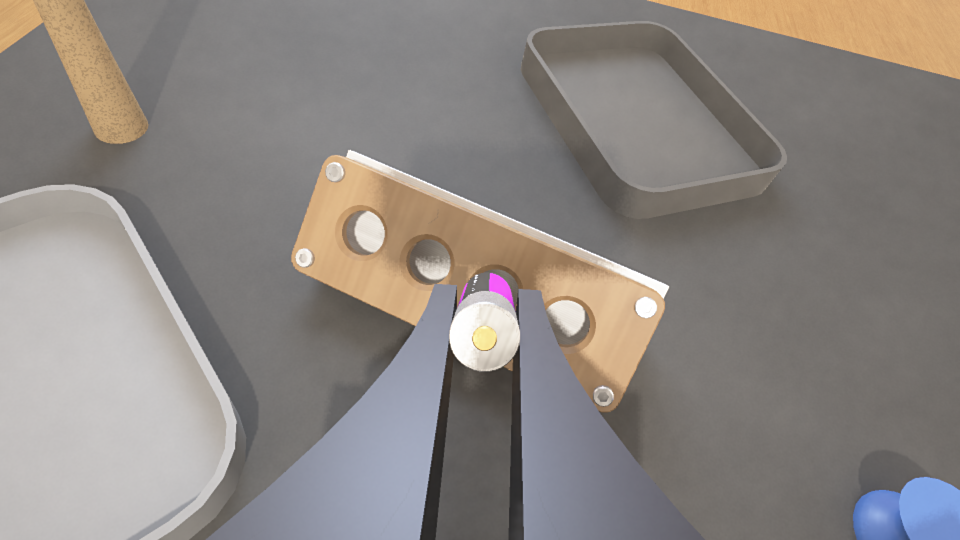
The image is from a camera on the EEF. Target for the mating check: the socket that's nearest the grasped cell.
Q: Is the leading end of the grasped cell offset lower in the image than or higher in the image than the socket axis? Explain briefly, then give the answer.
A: Tip at [487, 296], socket at [494, 293]
Gap along the axis ≈ 10.6 mm
Pushed straight in, it lands at [493, 291]
Its miss has a component of 1.9 px up in the image
Scale that way ≈ 3.18 px/mm
Offset = 1.9 / 3.18 = 0.6 mm
Final answer: higher
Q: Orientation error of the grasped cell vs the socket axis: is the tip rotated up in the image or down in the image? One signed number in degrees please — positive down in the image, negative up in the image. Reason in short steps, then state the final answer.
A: Tip at [487, 296]
50 mm back along its center line: [484, 337]
If it were straight, that would be at [443, 334]
The difference has a component of 2.0 px down in the image
At about 4.89 px/mm, that's 2.0 / 4.89 = 0.4 mm
Its rear end leans asin(0.4 / 50) = 0° that way
Final answer: 0
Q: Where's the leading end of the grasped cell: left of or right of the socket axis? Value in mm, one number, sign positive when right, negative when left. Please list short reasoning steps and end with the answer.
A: Tip at [487, 296], socket at [494, 293]
Gap along the axis ≈ 10.6 mm
Pushed straight in, it lands at [493, 291]
Its miss has a component of 1.8 px left
Scale that way ≈ 3.17 px/mm
Offset = 1.8 / 3.17 = 0.6 mm
Final answer: -0.6
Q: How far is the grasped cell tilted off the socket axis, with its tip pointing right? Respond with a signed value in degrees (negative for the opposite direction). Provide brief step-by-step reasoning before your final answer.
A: Tip at [487, 296]
50 mm back along its center line: [484, 337]
If it were straight, that would be at [443, 334]
The difference has a component of 40.1 px right
At about 4.87 px/mm, that's 40.1 / 4.87 = 8.2 mm
Its rear end leans asin(8.2 / 50) = 9° that way, so its tip points left
Final answer: -9
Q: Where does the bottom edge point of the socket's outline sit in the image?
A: [494, 316]
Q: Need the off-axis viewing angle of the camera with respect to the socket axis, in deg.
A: 13
